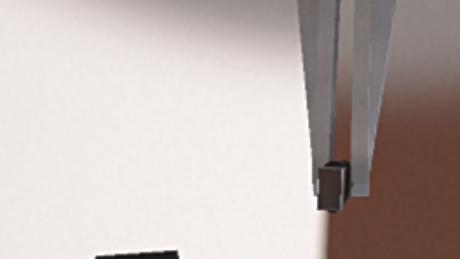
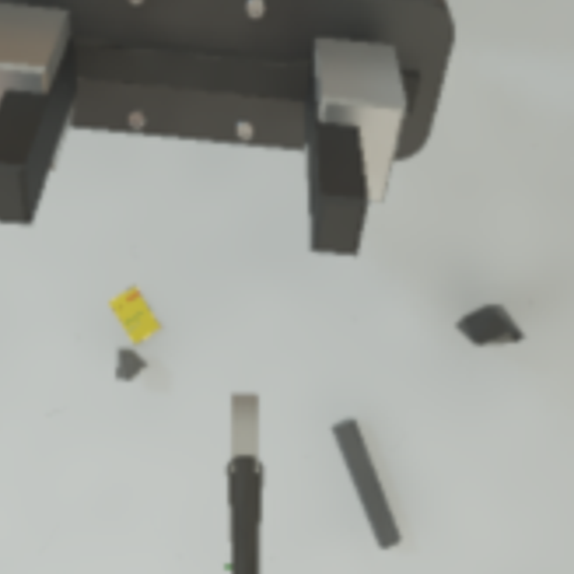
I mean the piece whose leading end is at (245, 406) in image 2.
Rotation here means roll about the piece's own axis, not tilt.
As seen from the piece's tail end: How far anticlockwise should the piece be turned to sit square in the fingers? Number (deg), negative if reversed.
-2.3
